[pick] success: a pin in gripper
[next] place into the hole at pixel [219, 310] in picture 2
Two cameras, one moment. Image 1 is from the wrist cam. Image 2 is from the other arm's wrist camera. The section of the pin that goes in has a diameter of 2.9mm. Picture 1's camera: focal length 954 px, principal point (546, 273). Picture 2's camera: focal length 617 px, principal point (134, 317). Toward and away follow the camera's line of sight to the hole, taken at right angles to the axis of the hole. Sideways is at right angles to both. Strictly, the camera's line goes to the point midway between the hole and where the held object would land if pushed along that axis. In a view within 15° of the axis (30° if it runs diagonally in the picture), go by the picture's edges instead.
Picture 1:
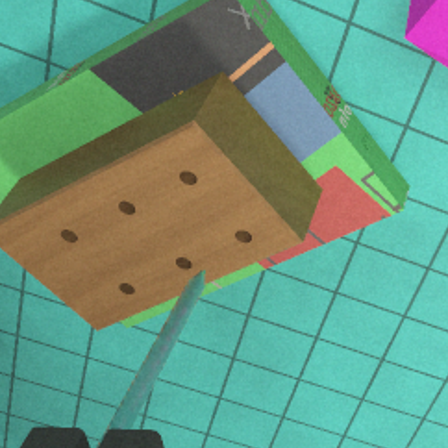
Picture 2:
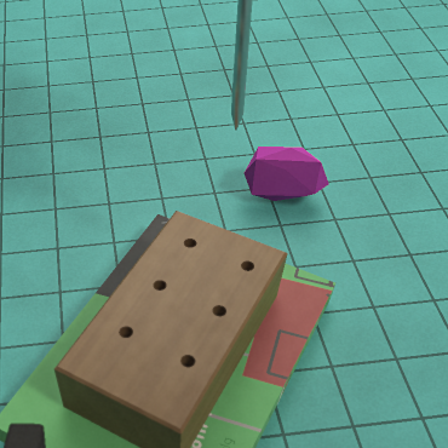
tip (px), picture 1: (203, 270)
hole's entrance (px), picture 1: (183, 263)
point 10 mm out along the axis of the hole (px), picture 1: (167, 295)
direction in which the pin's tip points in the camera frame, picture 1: [0.02, -0.59, 0.81]
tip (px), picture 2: (236, 129)
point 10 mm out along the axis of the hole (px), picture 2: (223, 284)
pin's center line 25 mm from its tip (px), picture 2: (243, 19)
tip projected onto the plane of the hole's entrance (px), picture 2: (224, 219)
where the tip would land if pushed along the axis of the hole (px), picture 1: (250, 170)
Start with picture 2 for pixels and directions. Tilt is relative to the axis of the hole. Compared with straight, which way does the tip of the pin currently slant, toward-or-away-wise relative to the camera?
Toward the camera
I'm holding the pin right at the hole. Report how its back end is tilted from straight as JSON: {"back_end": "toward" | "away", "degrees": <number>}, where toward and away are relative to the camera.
{"back_end": "away", "degrees": 5}
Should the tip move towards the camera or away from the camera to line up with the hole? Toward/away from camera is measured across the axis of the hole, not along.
towards
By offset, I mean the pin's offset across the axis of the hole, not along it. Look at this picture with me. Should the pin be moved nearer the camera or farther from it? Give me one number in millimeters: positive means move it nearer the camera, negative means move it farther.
+31 mm
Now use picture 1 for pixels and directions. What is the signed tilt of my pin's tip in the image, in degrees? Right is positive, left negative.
2°
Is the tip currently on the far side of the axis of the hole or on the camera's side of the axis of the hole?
camera's side
